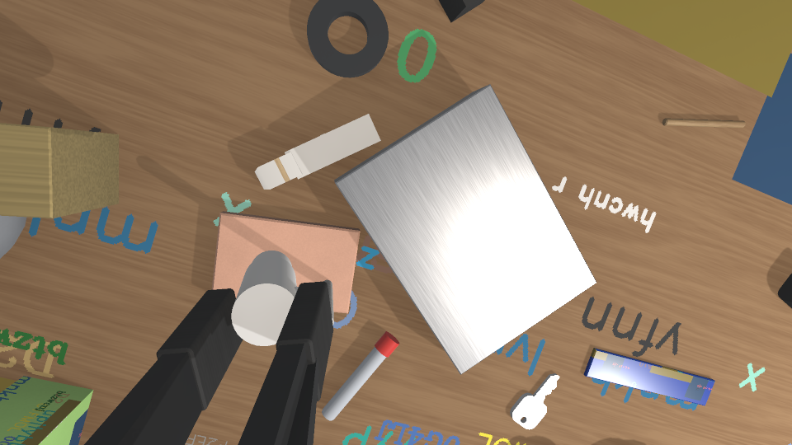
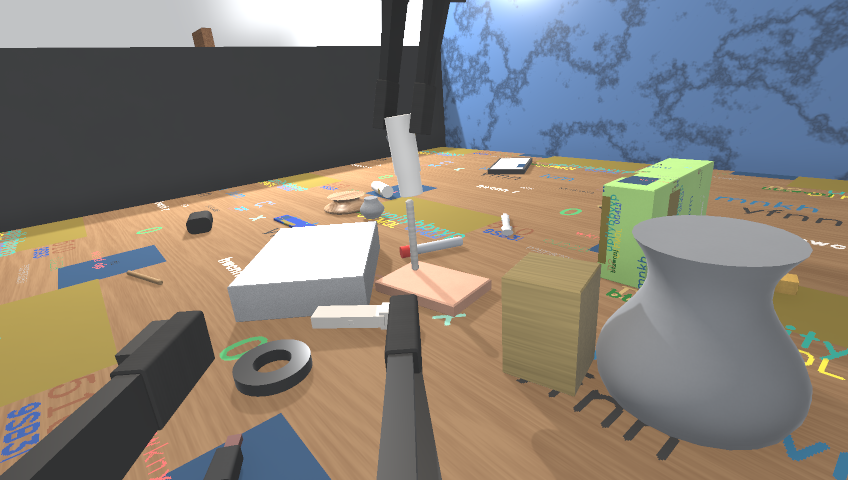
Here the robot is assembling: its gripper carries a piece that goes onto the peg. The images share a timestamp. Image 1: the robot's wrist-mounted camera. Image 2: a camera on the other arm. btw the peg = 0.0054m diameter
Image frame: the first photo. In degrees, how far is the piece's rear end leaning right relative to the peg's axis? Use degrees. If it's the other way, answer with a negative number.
5.1
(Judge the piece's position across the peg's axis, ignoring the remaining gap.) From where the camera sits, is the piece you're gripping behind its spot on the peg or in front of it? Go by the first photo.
In front
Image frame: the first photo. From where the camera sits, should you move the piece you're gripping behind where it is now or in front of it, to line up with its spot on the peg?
Behind
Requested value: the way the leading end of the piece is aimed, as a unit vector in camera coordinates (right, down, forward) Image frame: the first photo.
[-0.25, -0.13, 0.96]
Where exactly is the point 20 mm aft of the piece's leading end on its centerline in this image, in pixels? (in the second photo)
(406,162)
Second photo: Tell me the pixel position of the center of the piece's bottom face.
(411,194)
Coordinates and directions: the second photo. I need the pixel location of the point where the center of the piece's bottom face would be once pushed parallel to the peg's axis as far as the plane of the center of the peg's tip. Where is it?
(413,212)
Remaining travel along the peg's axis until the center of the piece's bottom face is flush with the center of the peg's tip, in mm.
11 mm
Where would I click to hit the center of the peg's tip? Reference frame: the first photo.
(326,323)
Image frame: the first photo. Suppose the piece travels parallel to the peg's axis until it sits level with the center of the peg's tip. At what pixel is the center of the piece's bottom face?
(275,262)
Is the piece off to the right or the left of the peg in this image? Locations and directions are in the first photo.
The left
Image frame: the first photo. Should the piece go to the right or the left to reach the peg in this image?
The right
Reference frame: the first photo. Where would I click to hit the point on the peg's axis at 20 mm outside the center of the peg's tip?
(326,344)
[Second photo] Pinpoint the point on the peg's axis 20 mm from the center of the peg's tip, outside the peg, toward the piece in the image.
(406,171)
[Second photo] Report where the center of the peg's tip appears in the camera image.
(409,199)
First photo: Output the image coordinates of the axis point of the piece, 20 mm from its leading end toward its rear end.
(269,285)
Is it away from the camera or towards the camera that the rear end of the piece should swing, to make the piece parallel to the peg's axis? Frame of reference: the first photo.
Away
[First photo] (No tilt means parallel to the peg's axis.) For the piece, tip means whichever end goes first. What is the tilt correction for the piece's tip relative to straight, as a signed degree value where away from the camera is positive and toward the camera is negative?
-1.8°
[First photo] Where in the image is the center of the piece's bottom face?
(271,270)
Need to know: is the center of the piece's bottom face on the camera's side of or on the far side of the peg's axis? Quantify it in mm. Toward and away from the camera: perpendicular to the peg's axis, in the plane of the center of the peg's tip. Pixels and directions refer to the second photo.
31 mm to the camera's side
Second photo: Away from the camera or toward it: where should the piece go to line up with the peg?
Away from it
